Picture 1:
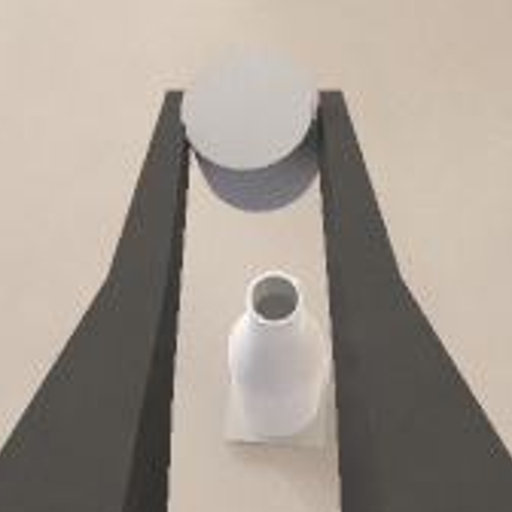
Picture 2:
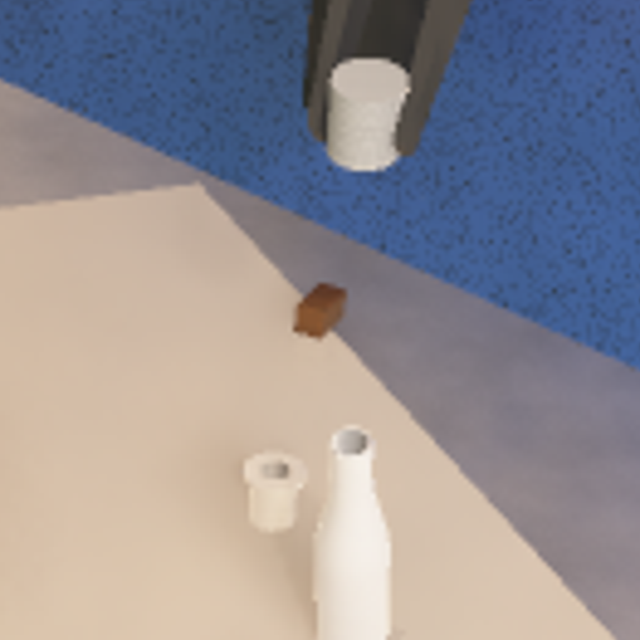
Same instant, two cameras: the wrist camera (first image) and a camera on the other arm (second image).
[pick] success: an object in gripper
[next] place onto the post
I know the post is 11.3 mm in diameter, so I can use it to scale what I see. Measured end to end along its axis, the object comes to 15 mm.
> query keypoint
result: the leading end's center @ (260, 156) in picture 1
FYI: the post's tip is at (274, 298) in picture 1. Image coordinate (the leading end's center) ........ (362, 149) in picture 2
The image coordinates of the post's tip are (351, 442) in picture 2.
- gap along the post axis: 83 mm
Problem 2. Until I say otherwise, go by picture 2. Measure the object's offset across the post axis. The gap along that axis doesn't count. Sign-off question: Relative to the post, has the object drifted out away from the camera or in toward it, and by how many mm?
Out away from the camera, 4 mm
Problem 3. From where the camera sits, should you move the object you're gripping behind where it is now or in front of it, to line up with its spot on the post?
In front
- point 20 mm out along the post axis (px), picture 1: (273, 267)
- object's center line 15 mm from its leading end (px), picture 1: (247, 108)
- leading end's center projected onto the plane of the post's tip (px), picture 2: (361, 430)
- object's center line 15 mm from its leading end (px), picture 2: (369, 81)
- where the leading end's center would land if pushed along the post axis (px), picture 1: (269, 323)
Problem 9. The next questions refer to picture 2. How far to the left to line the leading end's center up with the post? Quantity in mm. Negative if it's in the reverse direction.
3
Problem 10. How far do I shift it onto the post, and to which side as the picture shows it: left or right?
3 mm to the left
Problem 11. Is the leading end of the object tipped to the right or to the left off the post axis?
left
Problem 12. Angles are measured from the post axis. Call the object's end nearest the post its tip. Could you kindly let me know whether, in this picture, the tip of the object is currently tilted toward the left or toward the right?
The tip is tilted toward the left.
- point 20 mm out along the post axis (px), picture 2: (351, 386)
